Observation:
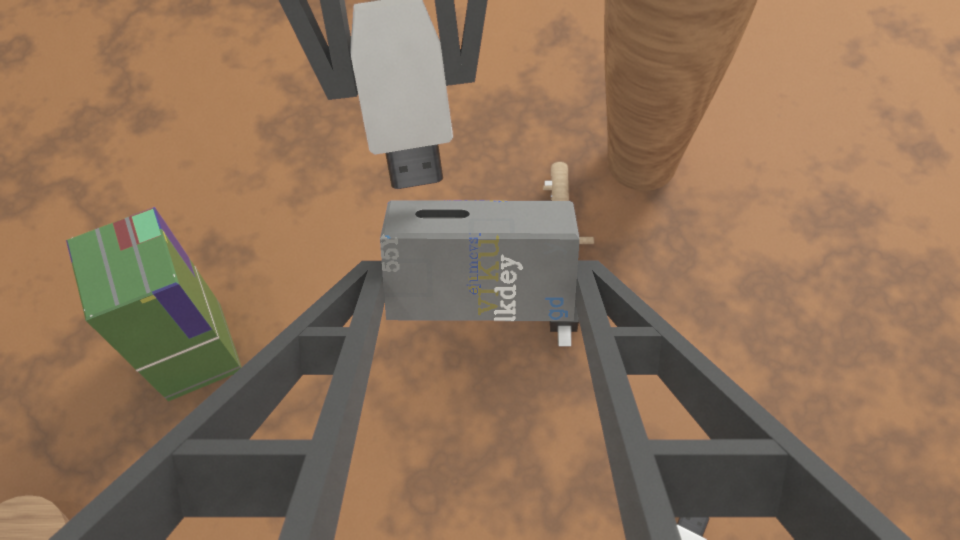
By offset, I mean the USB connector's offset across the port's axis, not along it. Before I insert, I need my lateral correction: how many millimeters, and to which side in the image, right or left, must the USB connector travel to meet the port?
4 mm, right

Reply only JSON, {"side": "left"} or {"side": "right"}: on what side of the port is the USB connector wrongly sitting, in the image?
{"side": "left"}

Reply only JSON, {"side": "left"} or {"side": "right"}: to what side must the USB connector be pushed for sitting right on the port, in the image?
{"side": "right"}

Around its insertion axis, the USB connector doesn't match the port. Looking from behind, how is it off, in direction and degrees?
Counter-clockwise by 10°

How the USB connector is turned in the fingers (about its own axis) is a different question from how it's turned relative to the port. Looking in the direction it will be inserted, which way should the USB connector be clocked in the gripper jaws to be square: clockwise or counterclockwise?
Clockwise

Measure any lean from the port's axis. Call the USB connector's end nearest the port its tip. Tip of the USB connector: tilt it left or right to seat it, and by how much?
Left by 6°

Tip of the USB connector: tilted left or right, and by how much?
Right by 6°

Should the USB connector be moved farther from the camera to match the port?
No
